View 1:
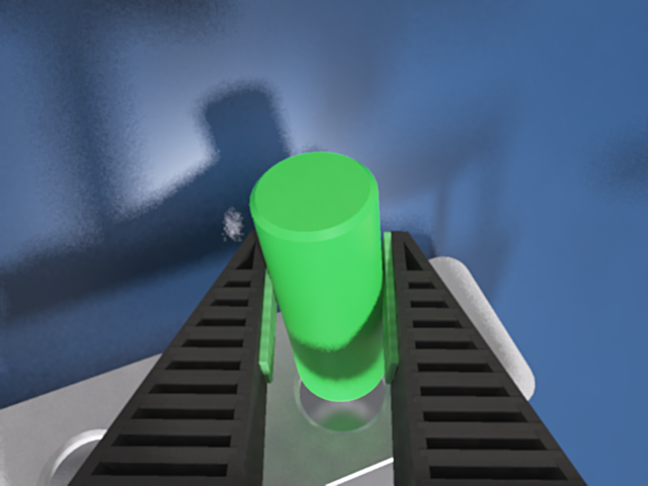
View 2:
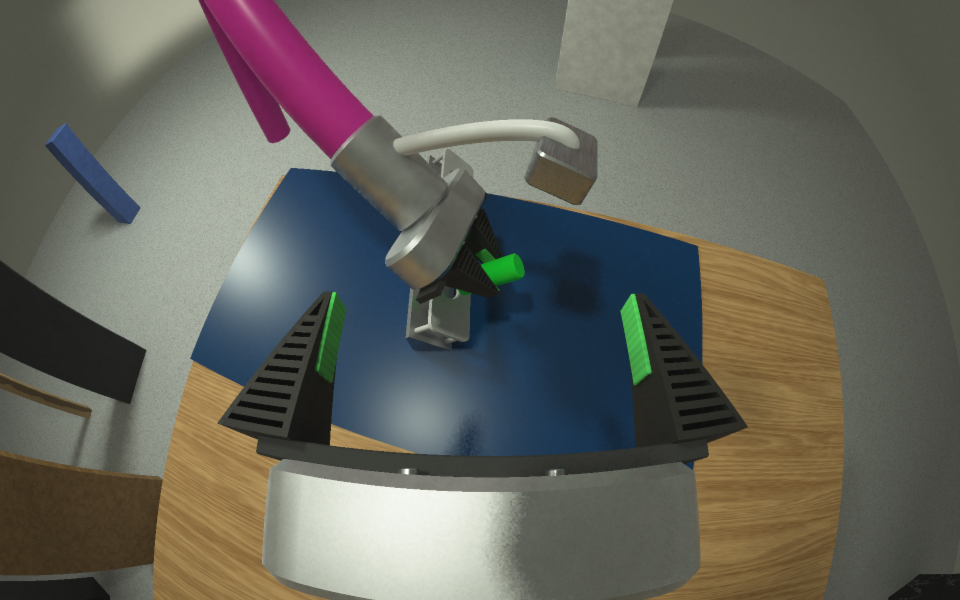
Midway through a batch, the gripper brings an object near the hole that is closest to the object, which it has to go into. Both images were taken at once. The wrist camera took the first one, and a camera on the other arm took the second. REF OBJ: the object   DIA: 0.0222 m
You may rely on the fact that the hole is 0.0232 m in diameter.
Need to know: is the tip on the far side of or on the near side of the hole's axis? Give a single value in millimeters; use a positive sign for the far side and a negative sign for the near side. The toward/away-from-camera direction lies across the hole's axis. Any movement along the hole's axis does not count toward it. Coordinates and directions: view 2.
+1.0
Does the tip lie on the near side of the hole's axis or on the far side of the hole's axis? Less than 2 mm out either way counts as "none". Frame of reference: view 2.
none
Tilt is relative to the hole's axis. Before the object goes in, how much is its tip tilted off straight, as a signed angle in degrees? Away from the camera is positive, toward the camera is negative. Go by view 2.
-7°
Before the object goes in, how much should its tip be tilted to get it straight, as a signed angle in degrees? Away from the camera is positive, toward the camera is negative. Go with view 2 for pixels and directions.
+7°
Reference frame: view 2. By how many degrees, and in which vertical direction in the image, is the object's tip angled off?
3° up
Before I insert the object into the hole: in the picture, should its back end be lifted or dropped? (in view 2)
Lifted
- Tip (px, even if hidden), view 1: (342, 361)
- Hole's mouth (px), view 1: (341, 385)
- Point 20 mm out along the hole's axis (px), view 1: (340, 355)
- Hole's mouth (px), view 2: (450, 286)
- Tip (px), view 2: (461, 284)
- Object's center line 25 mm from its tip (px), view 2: (484, 276)
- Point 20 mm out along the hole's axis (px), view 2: (466, 279)
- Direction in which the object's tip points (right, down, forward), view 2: [-0.84, 0.24, 0.48]
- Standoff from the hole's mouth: 11.2 mm
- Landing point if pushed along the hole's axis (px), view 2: (452, 287)
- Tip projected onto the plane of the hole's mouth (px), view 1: (342, 377)
